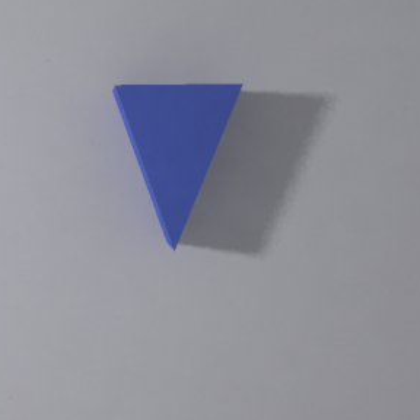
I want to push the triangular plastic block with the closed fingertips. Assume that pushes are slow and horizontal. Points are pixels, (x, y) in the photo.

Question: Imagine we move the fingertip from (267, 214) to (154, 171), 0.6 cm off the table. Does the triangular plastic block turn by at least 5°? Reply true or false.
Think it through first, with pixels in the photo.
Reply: In the photo, it goes mostly left.
The center of mass is at (173, 142).
The push's line passes below the center of mass.
Pushing left, below the center of mass, turns it clockwise.
Answer: true
